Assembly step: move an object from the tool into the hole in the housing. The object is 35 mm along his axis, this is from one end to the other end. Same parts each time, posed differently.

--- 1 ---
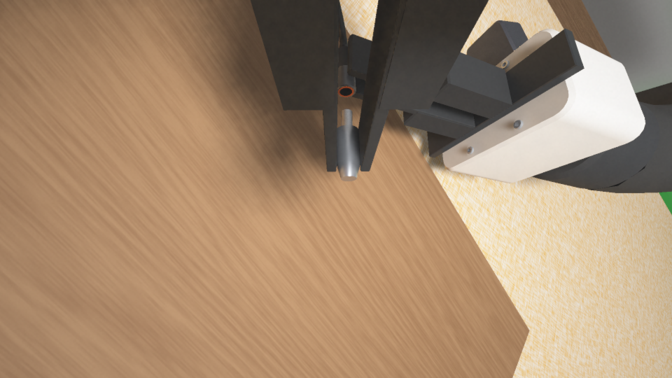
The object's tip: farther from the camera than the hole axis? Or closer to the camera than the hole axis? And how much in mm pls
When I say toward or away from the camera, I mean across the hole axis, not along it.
0.0 mm
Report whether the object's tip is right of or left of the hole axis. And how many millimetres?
0.0 mm
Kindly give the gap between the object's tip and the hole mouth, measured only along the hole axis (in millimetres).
11.1 mm

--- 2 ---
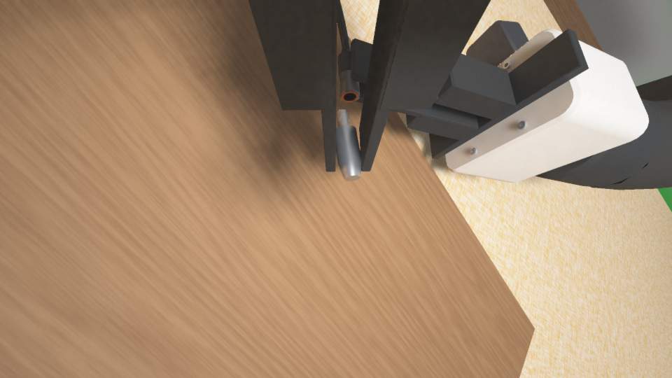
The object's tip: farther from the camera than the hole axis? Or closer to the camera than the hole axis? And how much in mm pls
Farther, 0.1 mm
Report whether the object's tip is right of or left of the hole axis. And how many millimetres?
Left, 4.4 mm
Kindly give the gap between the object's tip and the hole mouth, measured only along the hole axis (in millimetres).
7.8 mm

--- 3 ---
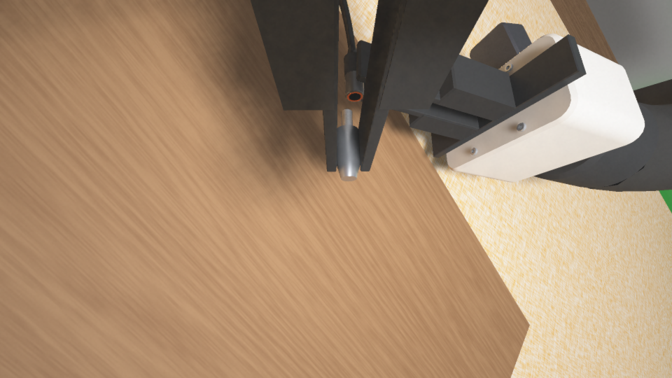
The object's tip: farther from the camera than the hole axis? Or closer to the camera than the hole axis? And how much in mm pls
Closer, 4.7 mm
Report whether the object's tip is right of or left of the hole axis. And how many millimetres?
Left, 4.4 mm
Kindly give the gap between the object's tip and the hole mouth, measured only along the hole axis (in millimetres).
11.0 mm

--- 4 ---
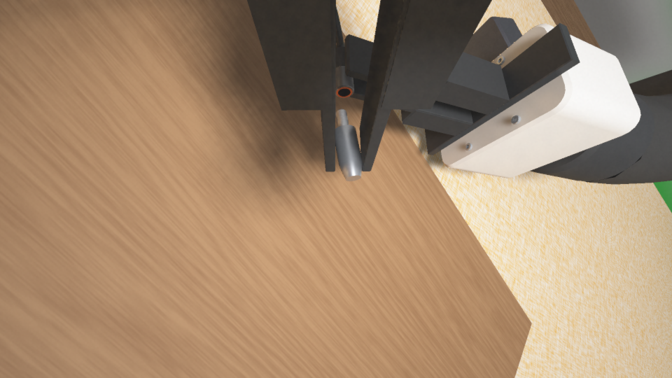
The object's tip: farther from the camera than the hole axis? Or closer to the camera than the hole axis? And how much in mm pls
Closer, 0.2 mm
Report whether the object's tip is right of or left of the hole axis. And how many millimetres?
Left, 2.4 mm
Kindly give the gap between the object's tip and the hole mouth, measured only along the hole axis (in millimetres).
10.8 mm

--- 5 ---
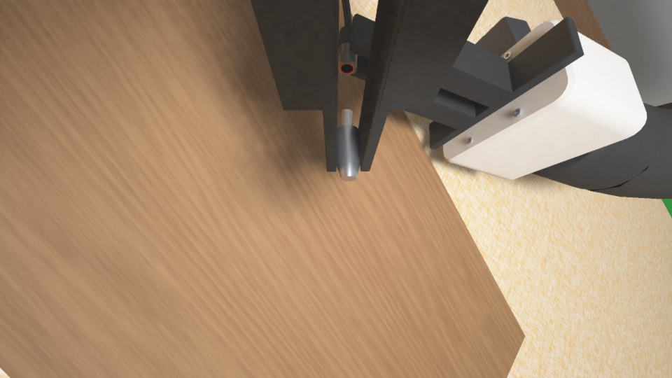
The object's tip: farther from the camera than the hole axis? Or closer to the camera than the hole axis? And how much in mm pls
Farther, 2.0 mm
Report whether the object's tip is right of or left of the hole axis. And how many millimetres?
Right, 0.7 mm
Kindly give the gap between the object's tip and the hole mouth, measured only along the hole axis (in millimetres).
24.1 mm

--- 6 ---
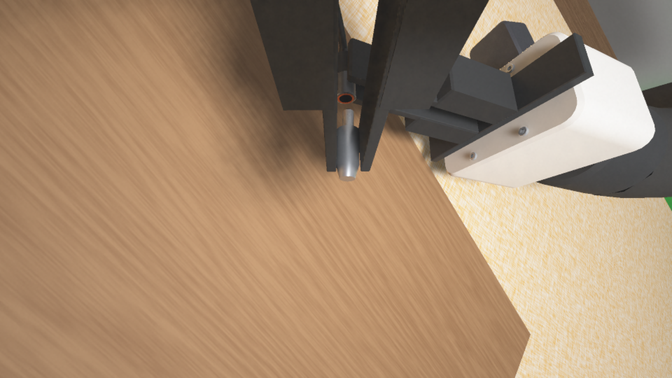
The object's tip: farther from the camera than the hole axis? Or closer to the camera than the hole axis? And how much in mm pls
Farther, 3.1 mm
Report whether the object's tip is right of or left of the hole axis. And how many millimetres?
Right, 1.1 mm
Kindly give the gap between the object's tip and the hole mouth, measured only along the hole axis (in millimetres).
4.8 mm

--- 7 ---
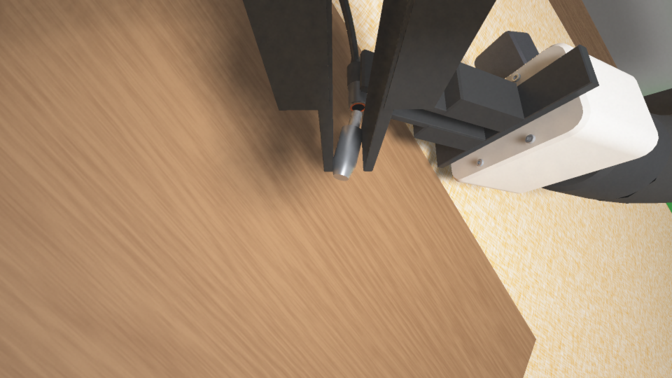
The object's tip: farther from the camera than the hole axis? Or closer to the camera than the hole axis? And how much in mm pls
Closer, 1.5 mm
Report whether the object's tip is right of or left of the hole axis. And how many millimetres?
Left, 0.5 mm
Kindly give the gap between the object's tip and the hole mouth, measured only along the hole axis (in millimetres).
3.5 mm

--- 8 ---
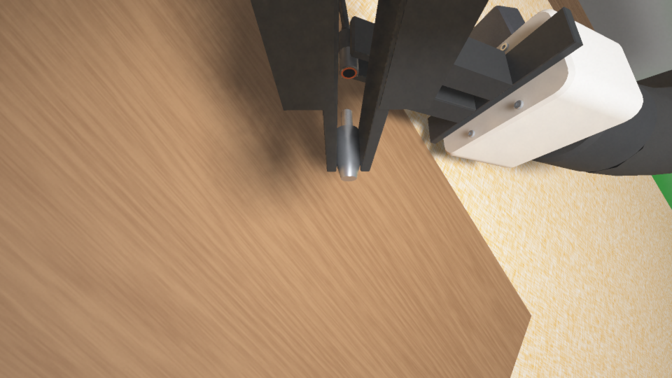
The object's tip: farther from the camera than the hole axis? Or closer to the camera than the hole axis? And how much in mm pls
Farther, 1.4 mm
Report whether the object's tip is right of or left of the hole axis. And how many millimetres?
Left, 2.3 mm
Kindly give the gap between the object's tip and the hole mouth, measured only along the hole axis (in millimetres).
20.9 mm
